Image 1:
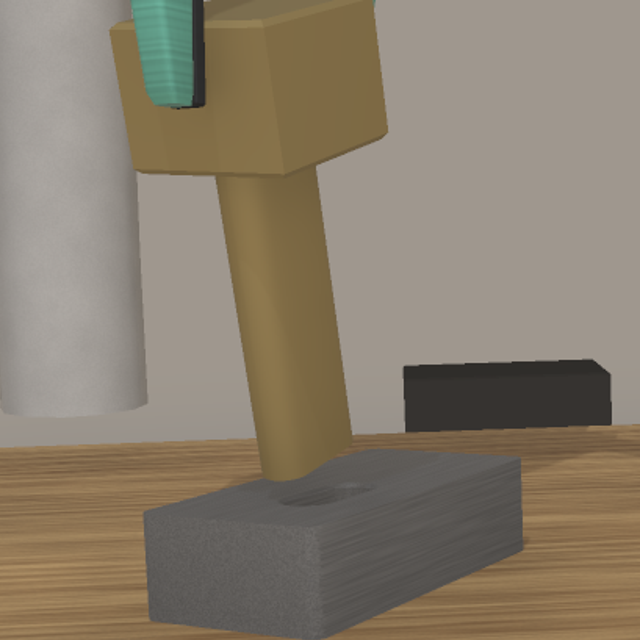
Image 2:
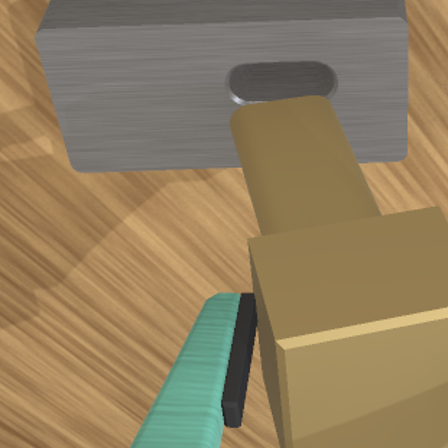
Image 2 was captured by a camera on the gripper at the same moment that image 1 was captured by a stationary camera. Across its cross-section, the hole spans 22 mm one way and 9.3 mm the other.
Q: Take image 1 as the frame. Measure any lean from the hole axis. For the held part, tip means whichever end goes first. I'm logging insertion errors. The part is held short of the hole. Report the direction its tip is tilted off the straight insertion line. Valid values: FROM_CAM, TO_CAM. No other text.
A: FROM_CAM

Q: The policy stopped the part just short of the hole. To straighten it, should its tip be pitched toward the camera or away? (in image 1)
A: Its tip should be pitched toward the camera.

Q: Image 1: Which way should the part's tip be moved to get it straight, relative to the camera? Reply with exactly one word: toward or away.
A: toward

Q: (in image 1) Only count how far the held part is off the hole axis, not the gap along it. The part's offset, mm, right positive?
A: -3 mm

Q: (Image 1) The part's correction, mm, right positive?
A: 3 mm

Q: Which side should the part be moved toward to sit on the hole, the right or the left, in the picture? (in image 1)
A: right

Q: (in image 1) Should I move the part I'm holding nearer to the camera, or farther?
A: I should move it nearer.

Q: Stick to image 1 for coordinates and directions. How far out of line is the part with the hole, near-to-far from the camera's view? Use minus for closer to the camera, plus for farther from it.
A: +2 mm

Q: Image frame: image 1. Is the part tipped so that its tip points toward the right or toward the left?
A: Its tip points toward the right.
